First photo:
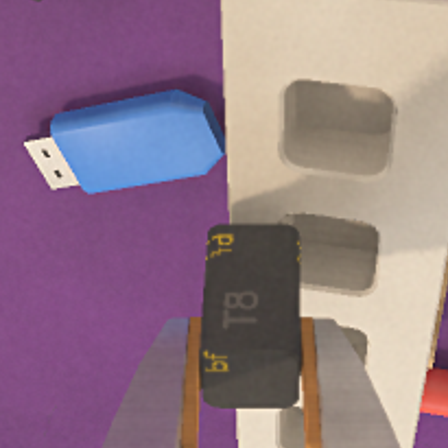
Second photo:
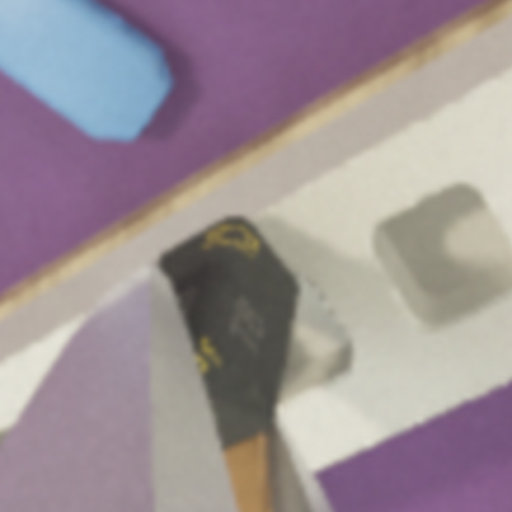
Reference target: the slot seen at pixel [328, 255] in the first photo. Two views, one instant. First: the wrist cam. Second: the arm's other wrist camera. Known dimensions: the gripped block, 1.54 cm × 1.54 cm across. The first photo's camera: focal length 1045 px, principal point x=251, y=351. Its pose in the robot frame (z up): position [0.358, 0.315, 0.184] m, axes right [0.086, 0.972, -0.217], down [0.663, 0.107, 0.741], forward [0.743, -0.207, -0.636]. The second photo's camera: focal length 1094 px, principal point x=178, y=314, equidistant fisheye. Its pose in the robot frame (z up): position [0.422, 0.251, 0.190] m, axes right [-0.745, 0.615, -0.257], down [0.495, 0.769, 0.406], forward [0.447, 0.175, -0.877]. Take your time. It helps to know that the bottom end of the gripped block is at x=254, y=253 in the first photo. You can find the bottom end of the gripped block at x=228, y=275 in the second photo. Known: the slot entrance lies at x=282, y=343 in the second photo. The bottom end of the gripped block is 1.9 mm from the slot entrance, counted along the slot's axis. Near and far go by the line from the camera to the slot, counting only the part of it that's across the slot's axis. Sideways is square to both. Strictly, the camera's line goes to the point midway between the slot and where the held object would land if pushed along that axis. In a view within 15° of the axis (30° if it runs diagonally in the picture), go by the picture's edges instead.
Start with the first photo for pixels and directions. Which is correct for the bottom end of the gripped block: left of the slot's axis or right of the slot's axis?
left
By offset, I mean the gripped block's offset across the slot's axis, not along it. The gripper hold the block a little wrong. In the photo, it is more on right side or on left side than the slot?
Left side
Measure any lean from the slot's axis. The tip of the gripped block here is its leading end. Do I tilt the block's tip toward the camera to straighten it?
No.
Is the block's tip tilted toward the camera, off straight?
Yes.
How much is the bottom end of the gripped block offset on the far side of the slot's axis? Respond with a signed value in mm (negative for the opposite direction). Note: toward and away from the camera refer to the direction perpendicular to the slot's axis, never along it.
2
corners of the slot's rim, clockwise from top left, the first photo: x=281, y=213, x=380, y=226, x=372, y=296, x=280, y=282
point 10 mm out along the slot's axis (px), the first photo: x=318, y=297
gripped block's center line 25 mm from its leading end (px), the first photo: x=250, y=371
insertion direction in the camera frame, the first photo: [0.22, -0.74, 0.64]
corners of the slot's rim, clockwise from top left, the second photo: x=201, y=321, x=300, y=268, x=363, y=365, x=265, y=414
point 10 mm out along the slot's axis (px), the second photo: x=268, y=376
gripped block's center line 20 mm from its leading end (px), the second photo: x=201, y=367
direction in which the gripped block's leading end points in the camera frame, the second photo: [0.20, -0.58, 0.79]
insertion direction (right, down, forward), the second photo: [0.26, -0.41, 0.88]
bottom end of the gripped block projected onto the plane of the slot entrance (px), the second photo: x=231, y=270
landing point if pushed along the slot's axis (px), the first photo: x=256, y=246
